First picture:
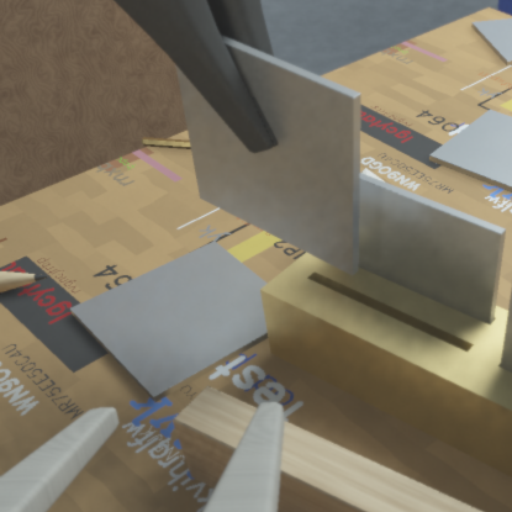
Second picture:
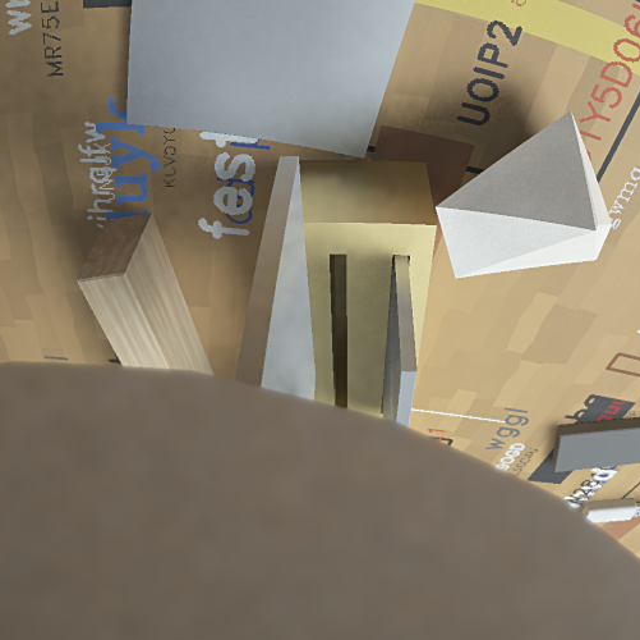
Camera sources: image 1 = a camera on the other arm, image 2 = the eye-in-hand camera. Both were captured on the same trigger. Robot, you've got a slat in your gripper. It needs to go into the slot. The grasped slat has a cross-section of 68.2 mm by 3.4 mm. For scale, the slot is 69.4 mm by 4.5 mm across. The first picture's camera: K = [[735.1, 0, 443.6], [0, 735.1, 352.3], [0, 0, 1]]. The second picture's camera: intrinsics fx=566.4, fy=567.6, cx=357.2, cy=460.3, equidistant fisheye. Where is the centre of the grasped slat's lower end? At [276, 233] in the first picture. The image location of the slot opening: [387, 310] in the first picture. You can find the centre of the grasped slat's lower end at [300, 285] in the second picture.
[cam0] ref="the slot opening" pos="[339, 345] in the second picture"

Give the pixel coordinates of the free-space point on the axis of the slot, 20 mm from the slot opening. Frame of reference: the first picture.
[386, 266]
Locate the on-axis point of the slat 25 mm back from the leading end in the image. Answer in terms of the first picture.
[271, 173]
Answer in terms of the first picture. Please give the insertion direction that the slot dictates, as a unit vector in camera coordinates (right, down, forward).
[-0.05, 0.70, 0.71]
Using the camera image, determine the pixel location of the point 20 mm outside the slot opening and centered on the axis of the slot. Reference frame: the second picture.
[337, 397]
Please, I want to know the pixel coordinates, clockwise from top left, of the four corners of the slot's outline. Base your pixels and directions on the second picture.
[329, 253], [347, 253], [347, 413], [334, 412]
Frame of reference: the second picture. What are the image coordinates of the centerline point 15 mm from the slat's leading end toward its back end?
[294, 336]
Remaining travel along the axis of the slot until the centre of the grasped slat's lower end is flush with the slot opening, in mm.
21 mm
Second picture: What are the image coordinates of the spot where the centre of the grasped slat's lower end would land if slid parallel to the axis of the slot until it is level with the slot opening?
[307, 232]
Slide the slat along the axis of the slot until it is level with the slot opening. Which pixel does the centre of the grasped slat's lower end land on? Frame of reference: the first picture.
[282, 278]
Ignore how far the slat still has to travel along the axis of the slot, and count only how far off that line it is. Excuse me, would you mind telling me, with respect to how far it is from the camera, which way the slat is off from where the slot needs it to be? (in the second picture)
Too near the camera
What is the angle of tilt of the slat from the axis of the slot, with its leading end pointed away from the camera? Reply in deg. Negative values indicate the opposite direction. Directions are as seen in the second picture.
-4
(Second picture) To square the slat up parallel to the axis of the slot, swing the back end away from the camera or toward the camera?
toward
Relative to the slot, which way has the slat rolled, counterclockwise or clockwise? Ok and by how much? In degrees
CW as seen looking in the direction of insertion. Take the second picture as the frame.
0°
